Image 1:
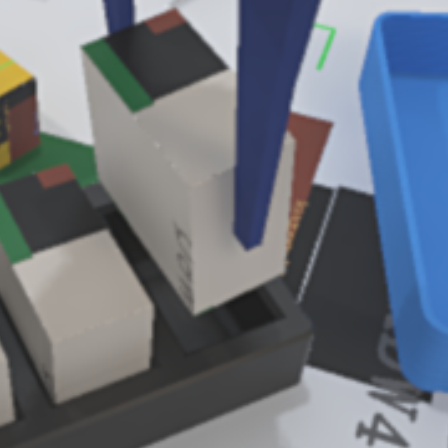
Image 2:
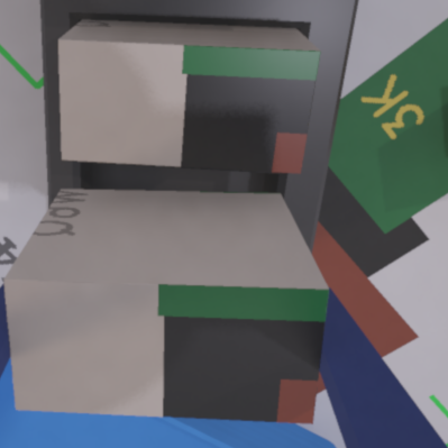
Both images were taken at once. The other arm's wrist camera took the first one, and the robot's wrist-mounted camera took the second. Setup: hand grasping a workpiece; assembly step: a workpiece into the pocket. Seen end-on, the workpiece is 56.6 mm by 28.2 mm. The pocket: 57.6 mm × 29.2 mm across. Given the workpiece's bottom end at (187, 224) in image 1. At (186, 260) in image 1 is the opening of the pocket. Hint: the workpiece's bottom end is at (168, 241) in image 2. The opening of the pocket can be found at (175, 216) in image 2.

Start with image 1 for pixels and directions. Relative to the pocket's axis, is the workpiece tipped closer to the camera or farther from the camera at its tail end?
Closer

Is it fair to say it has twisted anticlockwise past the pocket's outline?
Yes

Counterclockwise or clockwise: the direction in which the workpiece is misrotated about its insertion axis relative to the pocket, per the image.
counterclockwise

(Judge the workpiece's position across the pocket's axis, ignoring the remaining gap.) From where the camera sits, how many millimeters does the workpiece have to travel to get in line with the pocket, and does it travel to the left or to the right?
1 mm, to the right

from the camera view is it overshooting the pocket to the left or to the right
to the left

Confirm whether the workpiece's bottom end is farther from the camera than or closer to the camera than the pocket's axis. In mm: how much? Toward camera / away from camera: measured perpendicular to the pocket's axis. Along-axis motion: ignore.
2 mm closer

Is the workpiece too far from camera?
No

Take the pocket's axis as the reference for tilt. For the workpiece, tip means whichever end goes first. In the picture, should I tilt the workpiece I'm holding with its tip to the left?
Yes

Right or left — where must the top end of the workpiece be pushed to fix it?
It must be pushed to the right.
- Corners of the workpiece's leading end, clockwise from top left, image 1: (98, 180), (181, 144), (284, 272), (194, 316)
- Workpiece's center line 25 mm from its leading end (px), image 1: (185, 164)
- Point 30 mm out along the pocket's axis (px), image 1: (193, 191)
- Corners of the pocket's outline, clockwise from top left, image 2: (79, 164), (280, 176), (267, 264), (80, 252)
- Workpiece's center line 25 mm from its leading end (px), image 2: (166, 284)
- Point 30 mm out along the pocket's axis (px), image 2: (172, 269)
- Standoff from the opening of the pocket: 19 mm
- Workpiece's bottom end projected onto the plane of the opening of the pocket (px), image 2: (170, 210)
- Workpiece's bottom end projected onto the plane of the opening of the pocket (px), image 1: (183, 266)
